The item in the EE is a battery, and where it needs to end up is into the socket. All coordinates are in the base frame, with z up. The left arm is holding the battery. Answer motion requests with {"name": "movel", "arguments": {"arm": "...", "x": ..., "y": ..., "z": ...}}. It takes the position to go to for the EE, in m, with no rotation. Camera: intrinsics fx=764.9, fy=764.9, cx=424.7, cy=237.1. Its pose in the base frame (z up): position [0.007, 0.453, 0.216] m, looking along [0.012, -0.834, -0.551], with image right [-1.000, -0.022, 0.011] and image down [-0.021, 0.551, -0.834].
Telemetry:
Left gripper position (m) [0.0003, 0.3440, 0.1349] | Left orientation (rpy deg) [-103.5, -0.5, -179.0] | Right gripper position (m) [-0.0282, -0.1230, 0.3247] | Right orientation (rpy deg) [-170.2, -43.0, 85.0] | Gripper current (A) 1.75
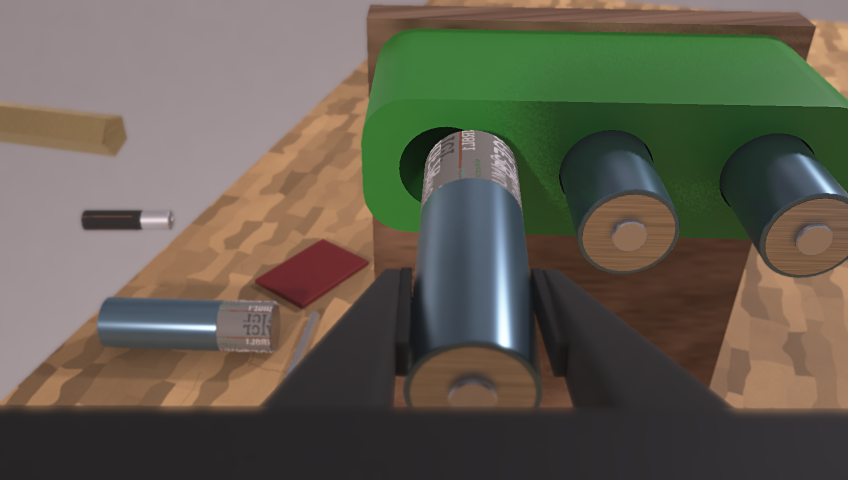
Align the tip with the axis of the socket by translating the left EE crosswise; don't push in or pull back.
{"name": "movel", "arguments": {"arm": "left", "x": 0.0059, "y": 0.3440, "z": 0.1316}}

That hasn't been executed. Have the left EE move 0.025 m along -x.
{"name": "movel", "arguments": {"arm": "left", "x": -0.0247, "y": 0.3440, "z": 0.1349}}
